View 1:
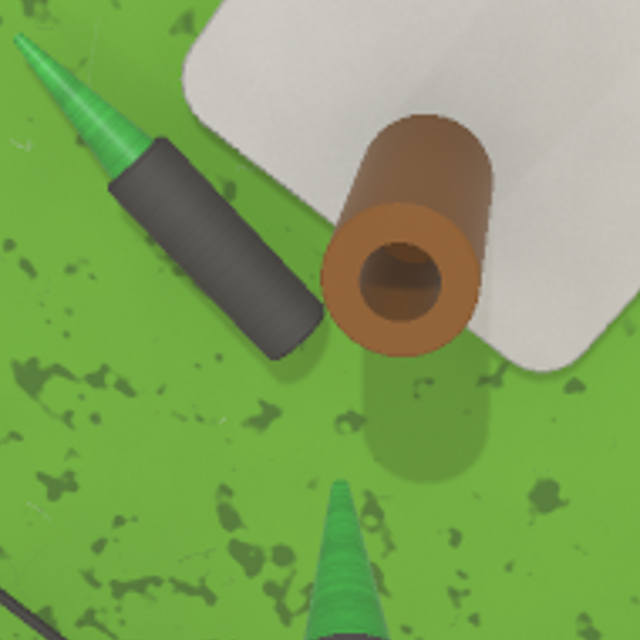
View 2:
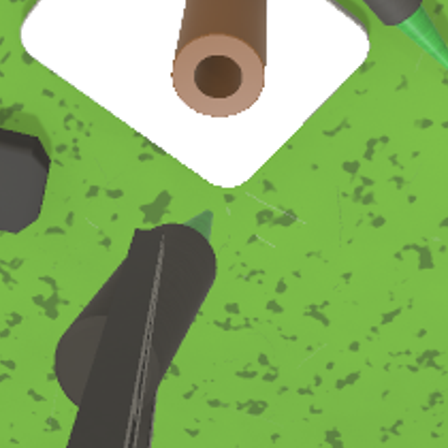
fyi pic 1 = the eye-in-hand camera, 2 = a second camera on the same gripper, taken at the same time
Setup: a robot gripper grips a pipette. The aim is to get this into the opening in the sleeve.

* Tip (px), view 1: (340, 486)
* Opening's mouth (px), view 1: (400, 282)
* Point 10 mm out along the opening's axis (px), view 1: (394, 304)
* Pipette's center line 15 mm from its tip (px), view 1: (344, 577)
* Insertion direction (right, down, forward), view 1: [0.09, -0.47, 0.88]
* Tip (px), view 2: (207, 214)
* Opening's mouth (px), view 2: (218, 76)
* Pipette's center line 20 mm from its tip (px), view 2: (187, 245)
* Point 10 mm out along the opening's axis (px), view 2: (215, 95)
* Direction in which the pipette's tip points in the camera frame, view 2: [0.21, -0.18, 0.96]
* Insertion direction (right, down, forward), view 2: [0.09, -0.47, 0.88]
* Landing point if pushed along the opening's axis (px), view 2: (224, 68)
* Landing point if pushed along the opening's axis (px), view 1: (390, 298)

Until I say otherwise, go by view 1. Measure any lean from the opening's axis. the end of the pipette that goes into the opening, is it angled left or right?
left

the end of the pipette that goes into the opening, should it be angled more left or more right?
right

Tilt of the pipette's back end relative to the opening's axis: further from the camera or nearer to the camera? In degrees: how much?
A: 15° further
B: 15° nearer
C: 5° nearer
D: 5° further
A

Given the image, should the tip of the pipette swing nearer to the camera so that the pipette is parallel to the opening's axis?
No

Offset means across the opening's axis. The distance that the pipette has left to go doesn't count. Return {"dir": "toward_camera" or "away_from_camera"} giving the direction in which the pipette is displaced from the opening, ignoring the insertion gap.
{"dir": "away_from_camera"}

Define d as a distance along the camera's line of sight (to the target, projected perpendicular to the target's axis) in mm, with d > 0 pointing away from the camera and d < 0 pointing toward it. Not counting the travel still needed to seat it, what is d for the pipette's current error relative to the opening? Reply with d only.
3

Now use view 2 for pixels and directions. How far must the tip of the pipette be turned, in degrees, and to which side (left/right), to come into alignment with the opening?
9 degrees, left
